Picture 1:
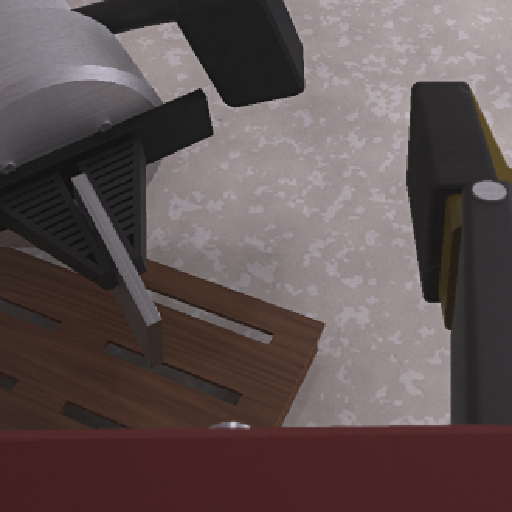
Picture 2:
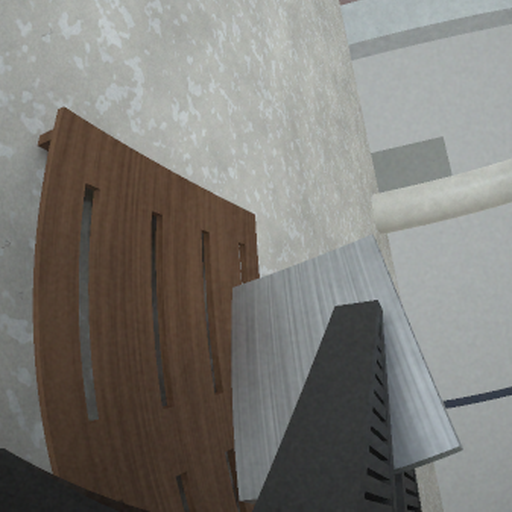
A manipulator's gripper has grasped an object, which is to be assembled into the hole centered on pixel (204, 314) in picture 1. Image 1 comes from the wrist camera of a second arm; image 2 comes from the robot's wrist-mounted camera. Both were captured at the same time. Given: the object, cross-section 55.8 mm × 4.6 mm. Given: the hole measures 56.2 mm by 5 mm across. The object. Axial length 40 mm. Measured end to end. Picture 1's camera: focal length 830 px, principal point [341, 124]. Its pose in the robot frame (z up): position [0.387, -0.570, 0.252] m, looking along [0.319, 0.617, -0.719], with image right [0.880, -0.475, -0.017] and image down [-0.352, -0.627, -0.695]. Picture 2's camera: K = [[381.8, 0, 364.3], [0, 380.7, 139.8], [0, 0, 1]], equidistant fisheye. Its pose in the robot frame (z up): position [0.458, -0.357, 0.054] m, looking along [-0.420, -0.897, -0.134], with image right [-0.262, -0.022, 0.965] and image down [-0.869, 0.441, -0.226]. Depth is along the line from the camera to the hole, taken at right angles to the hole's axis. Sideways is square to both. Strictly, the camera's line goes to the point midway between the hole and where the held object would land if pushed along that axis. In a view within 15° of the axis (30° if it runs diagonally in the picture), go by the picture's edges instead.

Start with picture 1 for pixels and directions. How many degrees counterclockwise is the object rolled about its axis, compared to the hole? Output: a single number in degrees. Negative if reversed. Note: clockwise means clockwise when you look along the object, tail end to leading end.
-34

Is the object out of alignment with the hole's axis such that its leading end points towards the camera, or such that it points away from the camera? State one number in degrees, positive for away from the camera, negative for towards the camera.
13

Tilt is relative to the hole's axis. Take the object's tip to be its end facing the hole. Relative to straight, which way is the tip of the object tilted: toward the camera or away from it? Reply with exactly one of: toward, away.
away

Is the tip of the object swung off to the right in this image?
No.

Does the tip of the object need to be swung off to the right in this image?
Yes.
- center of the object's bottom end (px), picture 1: [121, 295]
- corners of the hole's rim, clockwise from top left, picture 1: [144, 285], [274, 333], [268, 344], [137, 295]
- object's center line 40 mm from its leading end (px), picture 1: [114, 246]
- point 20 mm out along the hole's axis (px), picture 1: [197, 284]
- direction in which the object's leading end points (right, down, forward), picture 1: [-0.16, 0.55, 0.82]
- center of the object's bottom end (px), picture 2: [236, 383]
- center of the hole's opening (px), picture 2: [87, 302]
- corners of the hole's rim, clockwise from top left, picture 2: [85, 182], [100, 189], [105, 421], [89, 424]
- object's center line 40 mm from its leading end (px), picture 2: [409, 326]
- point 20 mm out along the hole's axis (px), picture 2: [146, 302]
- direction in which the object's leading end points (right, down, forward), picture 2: [-0.92, 0.39, -0.05]
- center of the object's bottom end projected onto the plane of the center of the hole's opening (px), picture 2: [145, 376]
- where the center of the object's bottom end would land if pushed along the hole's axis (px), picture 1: [137, 337]
